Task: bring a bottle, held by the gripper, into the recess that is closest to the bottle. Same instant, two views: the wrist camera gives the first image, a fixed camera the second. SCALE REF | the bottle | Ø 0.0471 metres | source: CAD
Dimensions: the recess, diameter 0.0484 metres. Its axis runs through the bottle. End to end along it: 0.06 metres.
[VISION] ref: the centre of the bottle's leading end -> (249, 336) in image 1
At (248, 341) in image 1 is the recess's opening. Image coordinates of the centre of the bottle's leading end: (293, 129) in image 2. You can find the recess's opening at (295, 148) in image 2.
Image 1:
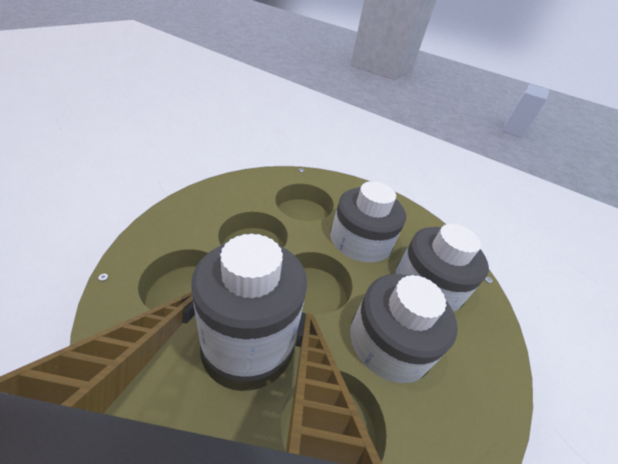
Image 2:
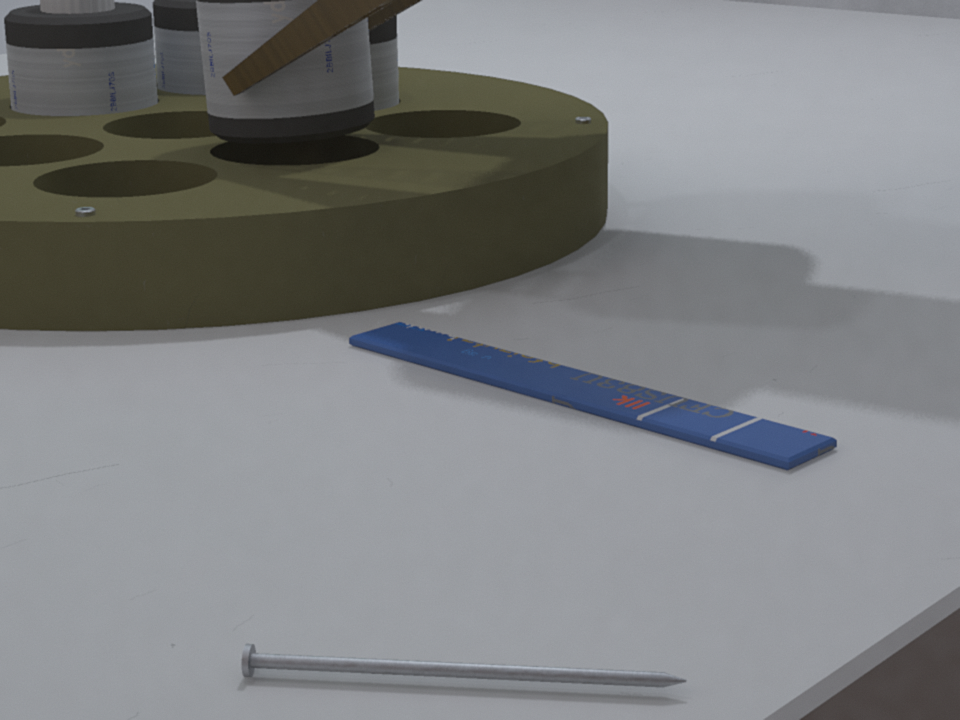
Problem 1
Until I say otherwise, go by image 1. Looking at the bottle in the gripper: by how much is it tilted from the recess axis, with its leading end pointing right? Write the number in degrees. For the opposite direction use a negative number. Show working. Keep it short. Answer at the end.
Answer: Leading end at (249, 336)
50 mm back along its center line: (251, 271)
If it were straight, that would be at (249, 276)
The difference has a component of 2.0 px right
At about 2.52 px/mm, that's 2.0 / 2.52 = 0.8 mm
Its tail end leans asin(0.8 / 50) = 1° that way, so its leading end points left
=> -1
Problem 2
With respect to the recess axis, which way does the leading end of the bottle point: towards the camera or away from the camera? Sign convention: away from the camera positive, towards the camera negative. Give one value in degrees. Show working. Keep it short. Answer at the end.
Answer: Leading end at (249, 336)
50 mm back along its center line: (251, 271)
If it were straight, that would be at (249, 276)
The difference has a component of 5.1 px away from the camera
At about 1.97 px/mm, that's 5.1 / 1.97 = 2.6 mm
Its tail end leans asin(2.6 / 50) = 3° that way, so its leading end points towards the camera
=> -3
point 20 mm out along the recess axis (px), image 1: (248, 322)
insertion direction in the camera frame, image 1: [-0.14, 0.71, 0.69]
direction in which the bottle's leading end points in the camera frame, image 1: [-0.15, 0.75, 0.65]
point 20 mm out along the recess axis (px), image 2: (292, 78)
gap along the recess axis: 5.5 mm
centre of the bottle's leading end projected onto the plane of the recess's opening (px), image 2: (293, 148)
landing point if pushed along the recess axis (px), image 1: (249, 341)
